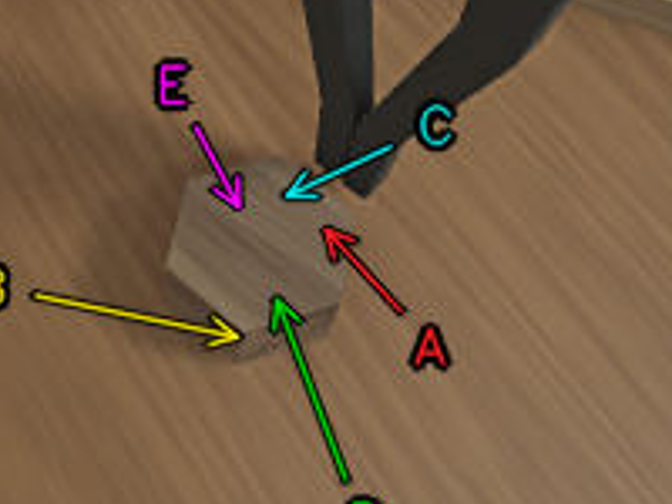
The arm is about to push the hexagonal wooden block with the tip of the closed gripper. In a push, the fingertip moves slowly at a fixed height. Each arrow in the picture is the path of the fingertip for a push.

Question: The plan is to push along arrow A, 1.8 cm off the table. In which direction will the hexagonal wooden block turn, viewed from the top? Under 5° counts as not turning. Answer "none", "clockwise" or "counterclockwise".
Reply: counterclockwise
